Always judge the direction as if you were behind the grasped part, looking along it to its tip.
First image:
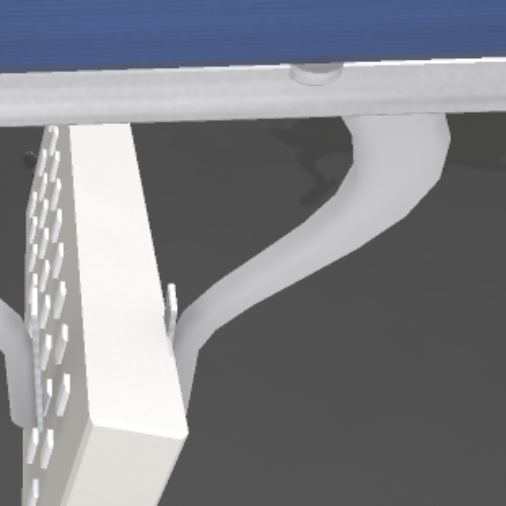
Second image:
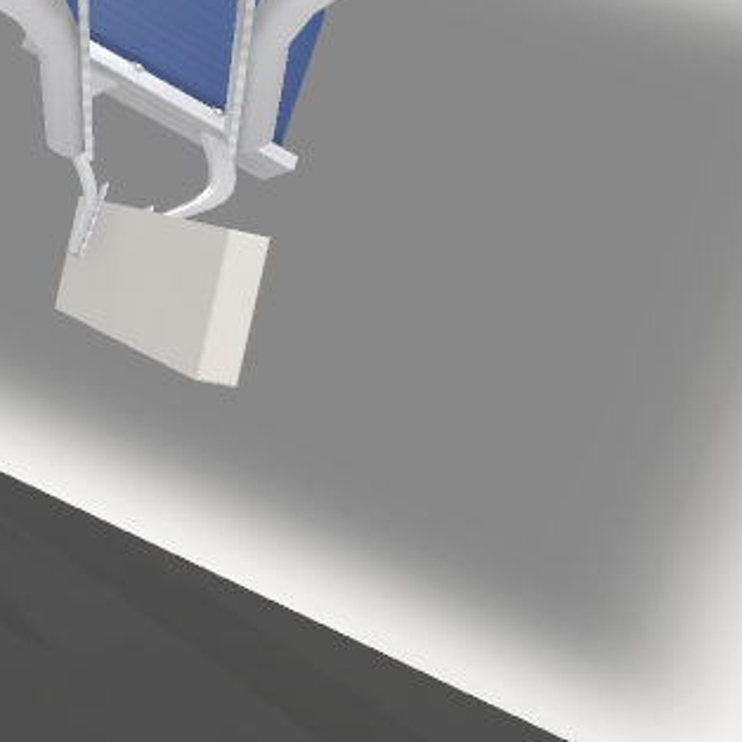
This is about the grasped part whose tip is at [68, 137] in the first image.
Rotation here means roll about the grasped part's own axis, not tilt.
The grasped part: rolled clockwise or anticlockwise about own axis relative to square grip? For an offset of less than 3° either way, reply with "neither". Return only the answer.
clockwise
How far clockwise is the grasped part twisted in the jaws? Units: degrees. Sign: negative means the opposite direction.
+14.2
